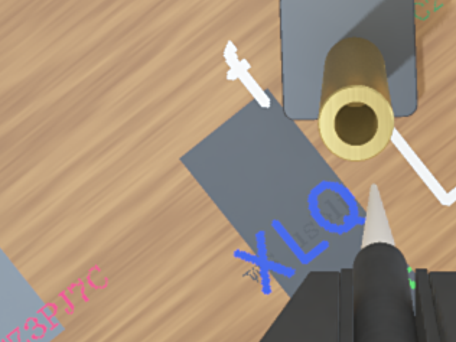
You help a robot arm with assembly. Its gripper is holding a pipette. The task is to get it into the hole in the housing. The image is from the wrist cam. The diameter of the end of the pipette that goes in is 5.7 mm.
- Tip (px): (373, 187)
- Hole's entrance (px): (356, 123)
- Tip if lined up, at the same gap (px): (357, 190)
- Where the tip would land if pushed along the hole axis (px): (368, 121)

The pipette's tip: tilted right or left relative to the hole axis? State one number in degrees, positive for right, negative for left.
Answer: 0
